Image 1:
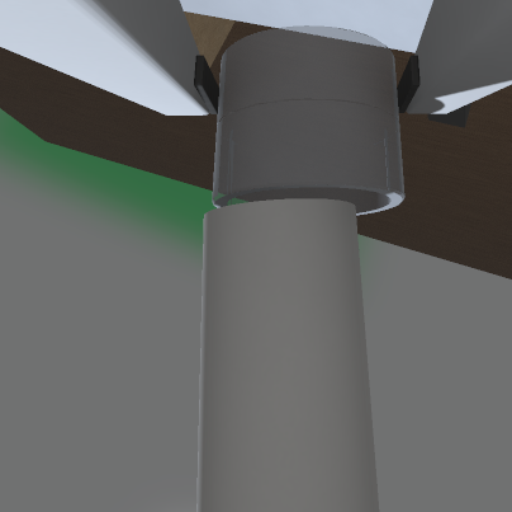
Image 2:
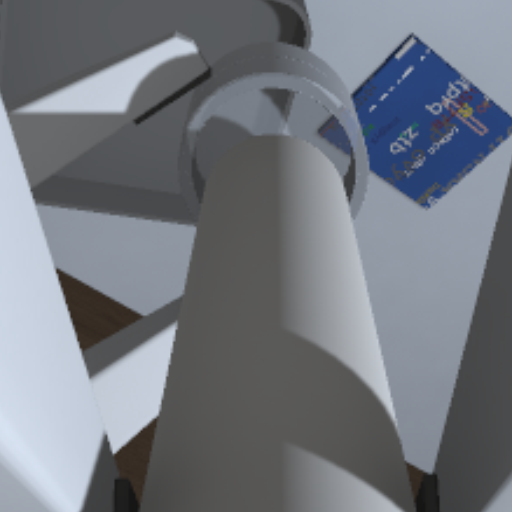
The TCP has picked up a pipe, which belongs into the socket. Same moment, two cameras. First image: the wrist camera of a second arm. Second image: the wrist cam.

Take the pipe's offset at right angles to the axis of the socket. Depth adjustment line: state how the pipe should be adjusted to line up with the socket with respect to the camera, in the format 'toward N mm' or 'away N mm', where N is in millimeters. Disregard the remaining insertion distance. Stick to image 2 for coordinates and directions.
toward 5.5 mm

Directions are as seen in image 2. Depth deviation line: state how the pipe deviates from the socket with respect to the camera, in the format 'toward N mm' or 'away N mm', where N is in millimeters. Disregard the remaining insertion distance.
away 5.5 mm

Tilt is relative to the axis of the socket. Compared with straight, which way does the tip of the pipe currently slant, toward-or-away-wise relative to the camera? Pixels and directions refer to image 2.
Away from the camera
